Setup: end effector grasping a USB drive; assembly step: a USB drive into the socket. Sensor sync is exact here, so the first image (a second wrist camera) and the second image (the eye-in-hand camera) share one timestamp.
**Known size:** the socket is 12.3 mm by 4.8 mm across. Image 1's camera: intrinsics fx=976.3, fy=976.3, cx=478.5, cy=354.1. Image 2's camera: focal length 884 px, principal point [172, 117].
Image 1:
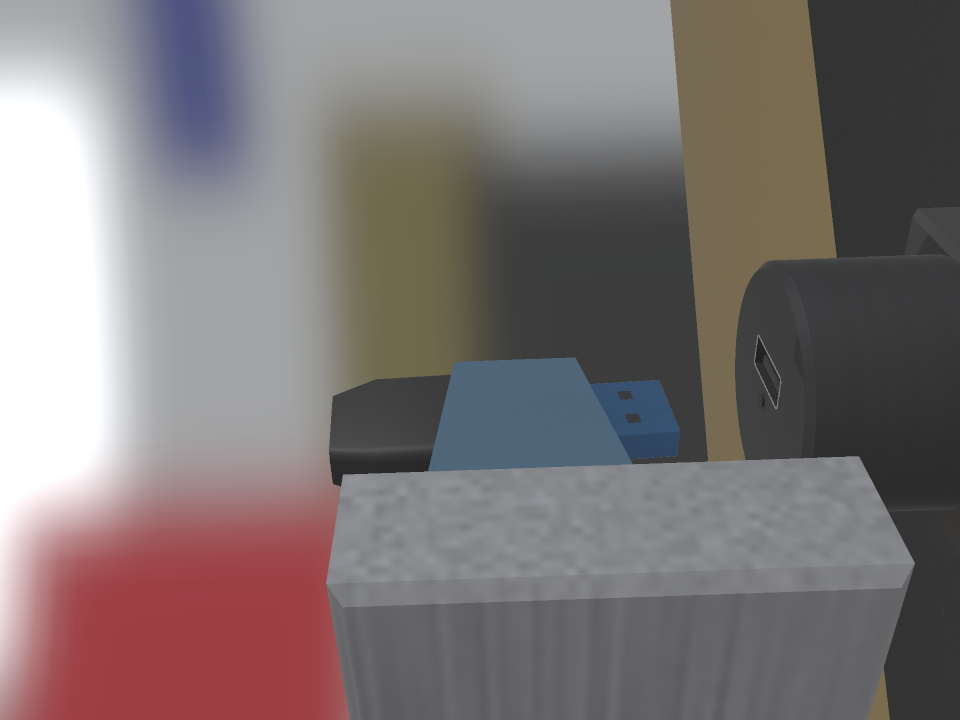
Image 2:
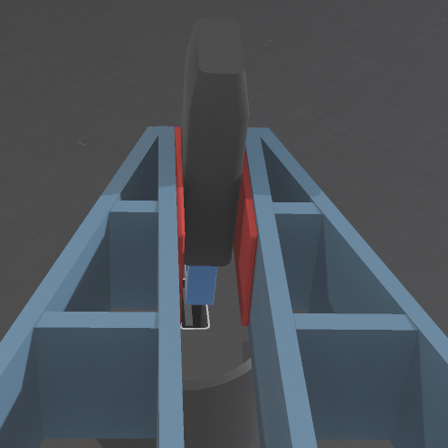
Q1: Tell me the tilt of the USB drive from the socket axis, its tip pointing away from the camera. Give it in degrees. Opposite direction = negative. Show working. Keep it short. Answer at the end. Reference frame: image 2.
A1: If it were straight, the USB drive would be seen about 46° from end-on
It's seen about 42° from end-on
Its rear end leans 46 - 42 = 4° toward the camera, so its tip points away from the camera
=> 4
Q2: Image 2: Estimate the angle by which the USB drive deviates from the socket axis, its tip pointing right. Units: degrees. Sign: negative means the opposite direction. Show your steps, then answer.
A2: Tip at [198, 277]
30 mm back along its center line: [211, 138]
If it were straight, that would be at [206, 129]
The difference has a component of 4.6 px right
At about 6.82 px/mm, that's 4.6 / 6.82 = 0.7 mm
Its rear end leans asin(0.7 / 30) = 1° that way, so its tip points left
=> -1
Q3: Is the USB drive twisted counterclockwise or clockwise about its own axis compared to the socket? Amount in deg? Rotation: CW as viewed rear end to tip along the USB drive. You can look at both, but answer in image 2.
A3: clockwise, 2 deg
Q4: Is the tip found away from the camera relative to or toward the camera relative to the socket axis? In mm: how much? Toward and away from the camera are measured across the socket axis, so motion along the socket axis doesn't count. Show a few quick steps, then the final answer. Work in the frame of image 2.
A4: Image 2: tip at [198, 277], socket at [192, 303]
Image 1: tip at [668, 416], socket at [767, 371]
Let g be the gap along the axis, d the offset away from image 2's camera, and s the offset to the right in image 2
s ≈ 0.7 mm
In image 2 it looks 4.2 mm out along the axis: 0.7 g + 0.72 d = 4.2
In image 1 it looks 13.4 mm out along the axis: 0.96 g + 0.21 d - 0.18 s = 13.4
Solving: g = 16.3 mm, d = -10.0 mm
=> toward, 10.0 mm
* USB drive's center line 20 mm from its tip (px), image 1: [525, 426]
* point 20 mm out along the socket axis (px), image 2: [197, 221]
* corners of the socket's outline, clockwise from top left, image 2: [177, 279], [203, 279], [208, 327], [181, 328]
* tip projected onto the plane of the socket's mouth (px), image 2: [194, 344]
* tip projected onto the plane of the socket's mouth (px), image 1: [786, 412]
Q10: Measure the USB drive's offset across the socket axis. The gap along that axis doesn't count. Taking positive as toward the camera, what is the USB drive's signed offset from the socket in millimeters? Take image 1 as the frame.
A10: +8.0 mm
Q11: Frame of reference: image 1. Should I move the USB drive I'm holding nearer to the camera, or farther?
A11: I should move it farther.
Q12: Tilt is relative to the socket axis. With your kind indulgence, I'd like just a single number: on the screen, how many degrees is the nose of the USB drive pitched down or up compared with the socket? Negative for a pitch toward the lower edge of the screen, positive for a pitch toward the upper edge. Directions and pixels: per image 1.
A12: +2°
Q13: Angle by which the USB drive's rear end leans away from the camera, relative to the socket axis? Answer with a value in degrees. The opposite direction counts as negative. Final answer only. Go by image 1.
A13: -4
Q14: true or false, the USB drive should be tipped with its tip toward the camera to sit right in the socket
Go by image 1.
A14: true
